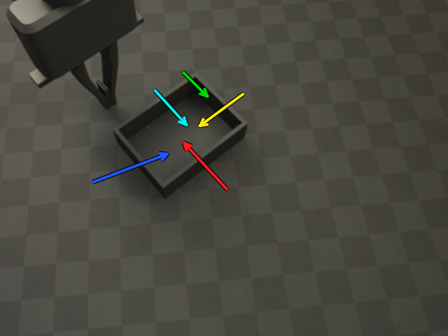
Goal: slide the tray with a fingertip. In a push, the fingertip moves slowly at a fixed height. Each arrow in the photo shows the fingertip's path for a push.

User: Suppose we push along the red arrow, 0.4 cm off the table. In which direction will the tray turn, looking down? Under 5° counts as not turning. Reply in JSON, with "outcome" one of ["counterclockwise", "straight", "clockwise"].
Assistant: {"outcome": "straight"}
